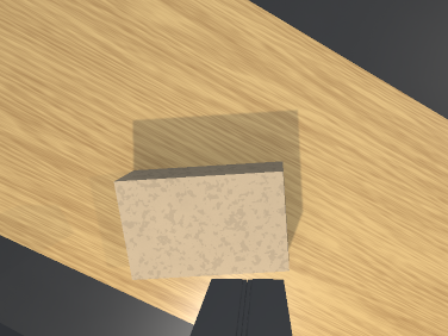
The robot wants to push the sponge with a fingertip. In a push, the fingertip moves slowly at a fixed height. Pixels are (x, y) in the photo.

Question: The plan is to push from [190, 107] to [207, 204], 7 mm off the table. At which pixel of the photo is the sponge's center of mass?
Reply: [209, 219]

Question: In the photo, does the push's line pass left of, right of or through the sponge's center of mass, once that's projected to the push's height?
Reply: Through it

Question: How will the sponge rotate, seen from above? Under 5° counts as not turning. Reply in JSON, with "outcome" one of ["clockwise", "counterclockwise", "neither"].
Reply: {"outcome": "neither"}
